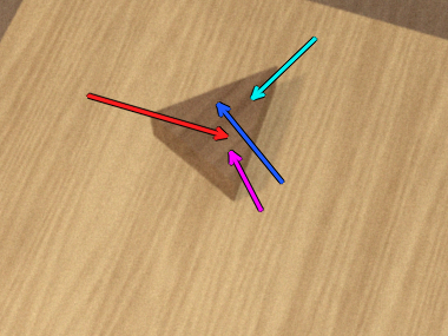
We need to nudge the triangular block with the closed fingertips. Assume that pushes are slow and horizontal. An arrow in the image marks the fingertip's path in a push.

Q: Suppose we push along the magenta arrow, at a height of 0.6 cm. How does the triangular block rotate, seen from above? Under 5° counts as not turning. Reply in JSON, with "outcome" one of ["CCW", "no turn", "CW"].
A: {"outcome": "CW"}
